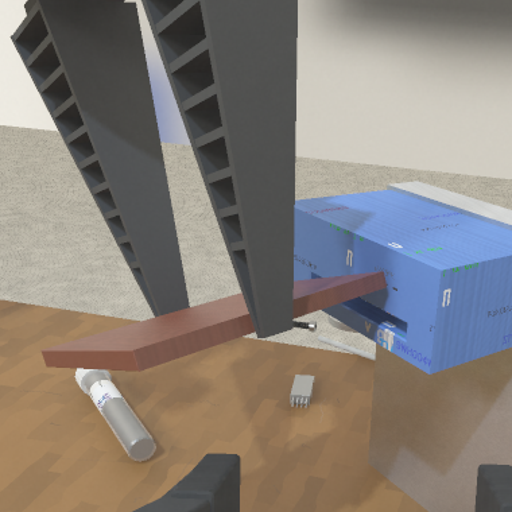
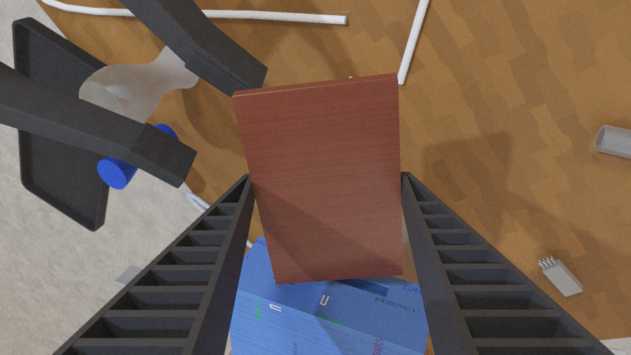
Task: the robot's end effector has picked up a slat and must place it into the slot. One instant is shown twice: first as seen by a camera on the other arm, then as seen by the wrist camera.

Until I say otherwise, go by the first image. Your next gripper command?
Swing the slat's rear end 4 degrees up in the image and 9 degrees away from the camera, pivoting on its tip. Turn it 20 degrees clockwise, as seen from its rear end. Shift the slat 8 mm down in the image and 3 mm towards the camera. Then guide it straight in.
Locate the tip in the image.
[327, 284]
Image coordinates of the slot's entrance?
[353, 303]
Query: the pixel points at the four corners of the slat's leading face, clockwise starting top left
[275, 282], [384, 271], [387, 286], [279, 296]
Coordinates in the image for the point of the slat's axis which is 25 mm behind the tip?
[267, 303]
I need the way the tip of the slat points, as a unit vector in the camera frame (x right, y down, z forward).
[0.66, -0.31, 0.68]
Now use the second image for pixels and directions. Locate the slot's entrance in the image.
[328, 273]
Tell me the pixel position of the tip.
[338, 275]
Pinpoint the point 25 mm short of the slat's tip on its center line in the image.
[332, 228]
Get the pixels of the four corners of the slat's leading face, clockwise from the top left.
[277, 276], [401, 266], [403, 275], [276, 284]
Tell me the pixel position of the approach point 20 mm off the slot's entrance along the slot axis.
[331, 239]
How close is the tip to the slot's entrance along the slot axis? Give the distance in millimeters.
7 mm
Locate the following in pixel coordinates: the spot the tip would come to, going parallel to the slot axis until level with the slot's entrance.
[337, 286]
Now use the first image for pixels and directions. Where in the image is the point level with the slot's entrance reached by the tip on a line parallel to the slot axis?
[343, 281]
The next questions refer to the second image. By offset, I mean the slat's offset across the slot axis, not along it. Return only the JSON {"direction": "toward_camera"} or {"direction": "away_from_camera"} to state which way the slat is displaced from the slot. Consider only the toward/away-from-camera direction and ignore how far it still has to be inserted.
{"direction": "toward_camera"}
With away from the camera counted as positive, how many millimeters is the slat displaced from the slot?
-7 mm
